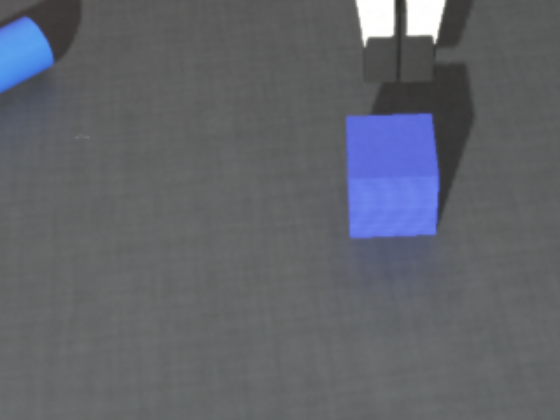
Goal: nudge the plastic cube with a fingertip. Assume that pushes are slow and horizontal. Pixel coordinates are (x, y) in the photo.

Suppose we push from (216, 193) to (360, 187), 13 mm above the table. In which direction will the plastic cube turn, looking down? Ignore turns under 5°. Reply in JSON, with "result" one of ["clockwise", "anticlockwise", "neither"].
{"result": "anticlockwise"}
